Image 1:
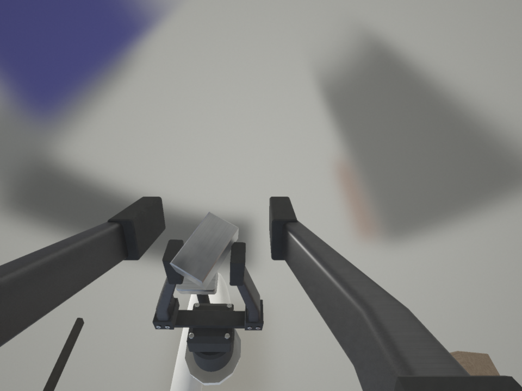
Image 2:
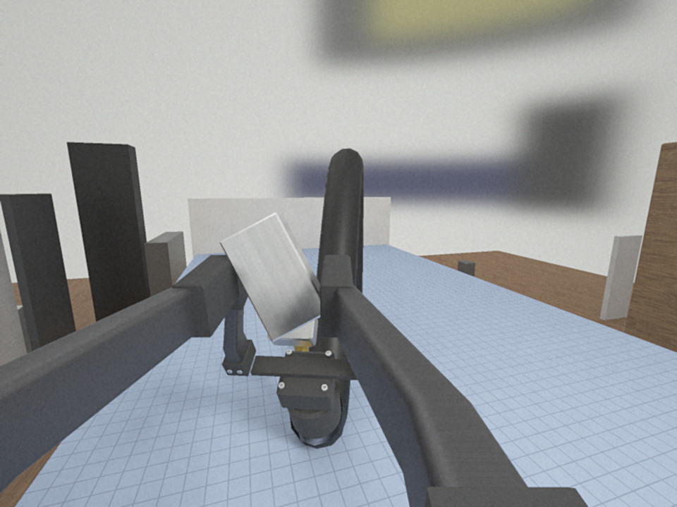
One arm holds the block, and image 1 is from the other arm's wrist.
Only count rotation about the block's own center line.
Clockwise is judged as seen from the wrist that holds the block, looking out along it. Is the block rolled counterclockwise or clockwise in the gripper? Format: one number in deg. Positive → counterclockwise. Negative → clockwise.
+28

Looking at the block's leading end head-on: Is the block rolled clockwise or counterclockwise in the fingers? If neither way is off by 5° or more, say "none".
Clockwise
